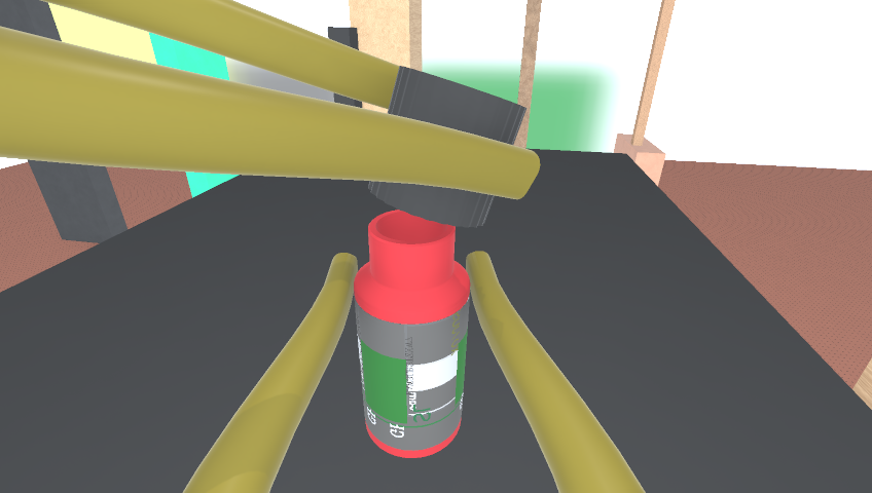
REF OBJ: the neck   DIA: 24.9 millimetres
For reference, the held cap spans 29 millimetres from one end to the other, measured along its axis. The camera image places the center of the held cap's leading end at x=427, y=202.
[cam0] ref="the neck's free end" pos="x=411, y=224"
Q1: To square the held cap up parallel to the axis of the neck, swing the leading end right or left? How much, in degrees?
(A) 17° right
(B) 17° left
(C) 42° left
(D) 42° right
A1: A
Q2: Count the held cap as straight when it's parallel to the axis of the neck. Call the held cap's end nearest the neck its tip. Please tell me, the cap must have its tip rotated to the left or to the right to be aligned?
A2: To the right.
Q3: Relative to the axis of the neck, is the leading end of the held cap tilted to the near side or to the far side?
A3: near side
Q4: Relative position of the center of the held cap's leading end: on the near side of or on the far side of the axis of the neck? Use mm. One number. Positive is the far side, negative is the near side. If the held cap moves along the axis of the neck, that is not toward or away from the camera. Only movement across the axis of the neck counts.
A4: -9.4
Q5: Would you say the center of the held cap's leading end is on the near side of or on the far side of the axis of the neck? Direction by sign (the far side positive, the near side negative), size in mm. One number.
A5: -9.4
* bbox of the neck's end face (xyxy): [369, 208, 453, 244]
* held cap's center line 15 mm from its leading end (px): x=445, y=144
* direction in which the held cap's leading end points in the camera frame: [-0.30, 0.90, 0.33]
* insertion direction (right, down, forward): [-0.02, 0.88, 0.47]
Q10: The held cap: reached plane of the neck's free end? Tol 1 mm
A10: no
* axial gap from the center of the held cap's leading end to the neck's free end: 10.7 mm
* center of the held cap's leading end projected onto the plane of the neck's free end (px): x=427, y=240
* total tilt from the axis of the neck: 18°
